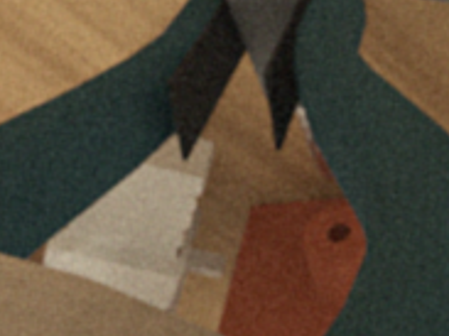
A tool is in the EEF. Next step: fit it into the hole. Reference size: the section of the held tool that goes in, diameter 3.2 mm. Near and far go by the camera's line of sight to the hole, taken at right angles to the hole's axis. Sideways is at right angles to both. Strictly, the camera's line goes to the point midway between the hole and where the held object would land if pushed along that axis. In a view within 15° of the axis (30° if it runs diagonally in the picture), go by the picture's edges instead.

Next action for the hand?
Swing the tool's back end 2.6° to the right and 8.0° further from the camera, pivoting on its tip. Shift the tool 1.0 mm to the left and 3.4 mm nearer to the camera. Then slide it straight in.
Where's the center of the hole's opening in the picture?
x=338, y=232
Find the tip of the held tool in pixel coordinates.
x=330, y=181
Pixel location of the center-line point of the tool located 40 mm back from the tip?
x=275, y=22
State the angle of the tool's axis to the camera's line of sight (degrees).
37.1°
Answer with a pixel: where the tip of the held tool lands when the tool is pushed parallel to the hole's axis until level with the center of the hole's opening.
x=340, y=216
